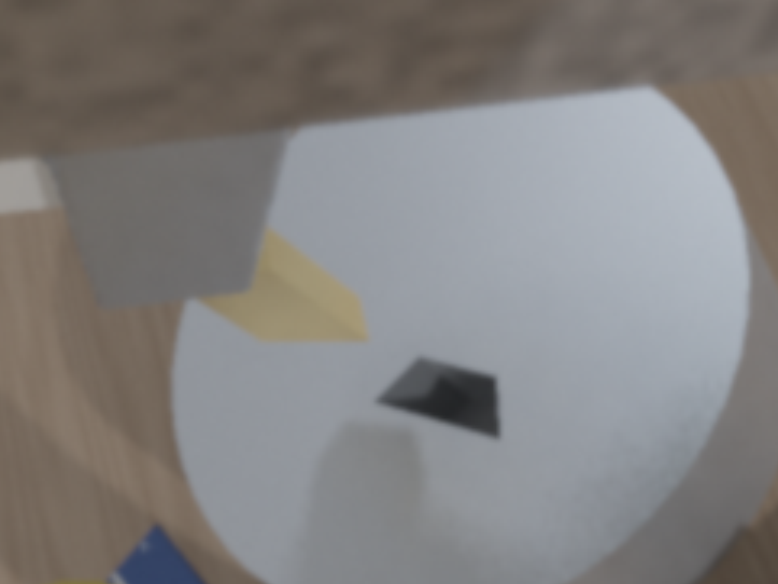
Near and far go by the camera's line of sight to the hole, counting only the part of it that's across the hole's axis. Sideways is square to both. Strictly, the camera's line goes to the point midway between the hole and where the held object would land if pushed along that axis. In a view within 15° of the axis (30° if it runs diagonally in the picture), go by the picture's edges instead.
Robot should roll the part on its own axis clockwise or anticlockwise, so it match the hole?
clockwise
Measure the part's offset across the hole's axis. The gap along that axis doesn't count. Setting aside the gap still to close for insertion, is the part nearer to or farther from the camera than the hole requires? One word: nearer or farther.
farther
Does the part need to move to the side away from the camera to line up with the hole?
No
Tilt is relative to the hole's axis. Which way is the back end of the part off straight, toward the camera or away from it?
Away from the camera, by 4°.
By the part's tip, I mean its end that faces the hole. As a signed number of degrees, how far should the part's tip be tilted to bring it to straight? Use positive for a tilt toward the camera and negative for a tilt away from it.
-4°
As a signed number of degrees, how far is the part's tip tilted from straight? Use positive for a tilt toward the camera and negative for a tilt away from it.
+4°
